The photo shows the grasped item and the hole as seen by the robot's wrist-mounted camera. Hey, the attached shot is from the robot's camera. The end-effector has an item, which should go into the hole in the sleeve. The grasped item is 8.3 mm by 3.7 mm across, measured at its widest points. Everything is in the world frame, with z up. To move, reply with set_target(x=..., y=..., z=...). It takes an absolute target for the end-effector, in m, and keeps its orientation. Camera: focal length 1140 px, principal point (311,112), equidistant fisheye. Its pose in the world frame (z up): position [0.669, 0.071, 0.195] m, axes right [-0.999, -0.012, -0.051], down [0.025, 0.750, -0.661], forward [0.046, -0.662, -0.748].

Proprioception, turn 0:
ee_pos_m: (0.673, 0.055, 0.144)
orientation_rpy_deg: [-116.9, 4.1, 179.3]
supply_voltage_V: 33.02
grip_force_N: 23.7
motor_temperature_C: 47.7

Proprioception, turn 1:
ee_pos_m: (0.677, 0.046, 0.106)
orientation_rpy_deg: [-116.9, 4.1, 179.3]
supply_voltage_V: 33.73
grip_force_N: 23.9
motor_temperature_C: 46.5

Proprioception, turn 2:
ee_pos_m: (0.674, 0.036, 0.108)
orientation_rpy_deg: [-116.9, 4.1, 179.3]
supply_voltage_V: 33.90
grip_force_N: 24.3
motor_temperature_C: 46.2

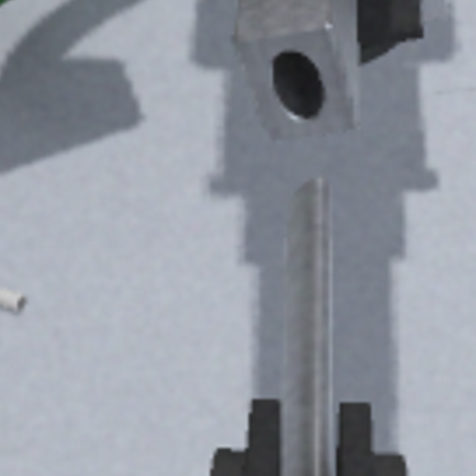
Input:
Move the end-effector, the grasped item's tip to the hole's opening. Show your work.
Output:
Now at (0.674, 0.036, 0.108)
Move by (0.001, -0.012, 0.004)
x: 0.674 + 0.001 = 0.675
y: 0.036 - 0.012 = 0.024
z: 0.108 + 0.004 = 0.112
=> set_target(x=0.675, y=0.024, z=0.112)

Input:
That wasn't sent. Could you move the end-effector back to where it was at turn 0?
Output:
set_target(x=0.673, y=0.055, z=0.144)
